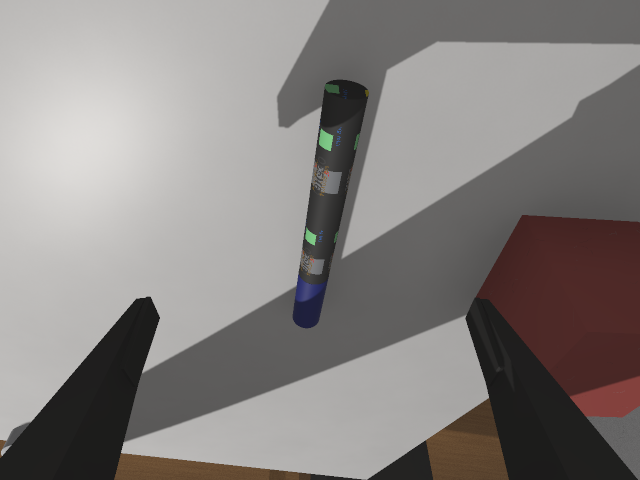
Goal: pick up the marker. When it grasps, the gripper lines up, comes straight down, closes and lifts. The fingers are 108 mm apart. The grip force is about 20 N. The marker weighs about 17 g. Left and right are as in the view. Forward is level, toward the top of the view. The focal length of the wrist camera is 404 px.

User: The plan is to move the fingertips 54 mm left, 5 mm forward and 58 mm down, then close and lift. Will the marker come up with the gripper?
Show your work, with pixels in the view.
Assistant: Open fingertips: [66, 192] and [313, 193]
Their height above the table: 7 mm
Way in: a finger hits the marker at [321, 215].
Answer: No

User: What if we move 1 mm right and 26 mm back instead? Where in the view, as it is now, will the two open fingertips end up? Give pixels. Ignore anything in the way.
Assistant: [177, 347] and [454, 347]
